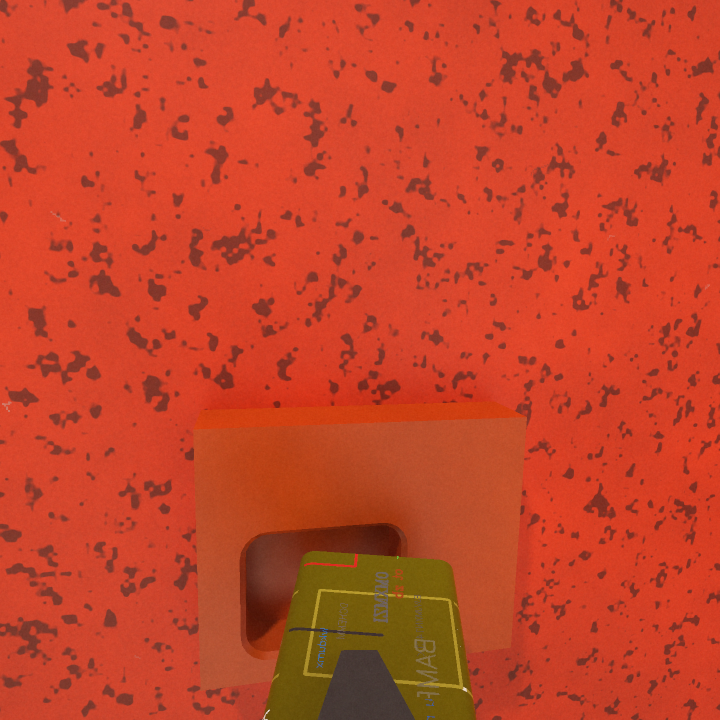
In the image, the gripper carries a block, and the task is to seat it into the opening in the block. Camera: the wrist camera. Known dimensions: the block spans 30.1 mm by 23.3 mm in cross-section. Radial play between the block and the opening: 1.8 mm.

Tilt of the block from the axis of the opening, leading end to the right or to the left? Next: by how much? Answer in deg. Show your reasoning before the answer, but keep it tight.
Leading end at [374, 601]
10 mm back along its center line: [372, 644]
If it were straight, that would be at [387, 634]
The difference has a component of 16.5 px to the left
At about 5.5 px/mm, that's 16.5 / 5.5 = 3.0 mm
Its rear end leans asin(3.0 / 10) = 17° that way, so its leading end points to the right
So: Right, 17°
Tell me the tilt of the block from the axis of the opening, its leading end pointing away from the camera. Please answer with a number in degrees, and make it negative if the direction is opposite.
-7
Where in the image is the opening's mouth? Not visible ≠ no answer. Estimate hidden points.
[326, 591]
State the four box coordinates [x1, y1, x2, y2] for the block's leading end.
[300, 549, 454, 650]
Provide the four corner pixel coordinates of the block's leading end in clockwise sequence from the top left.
[300, 549], [454, 560], [443, 650], [301, 639]
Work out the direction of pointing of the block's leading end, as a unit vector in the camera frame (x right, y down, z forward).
[0.06, -0.33, 0.94]
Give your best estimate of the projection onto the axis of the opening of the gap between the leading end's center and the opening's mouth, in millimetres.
8.0 mm
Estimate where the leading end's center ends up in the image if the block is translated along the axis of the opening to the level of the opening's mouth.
[366, 579]
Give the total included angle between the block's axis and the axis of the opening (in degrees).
19°
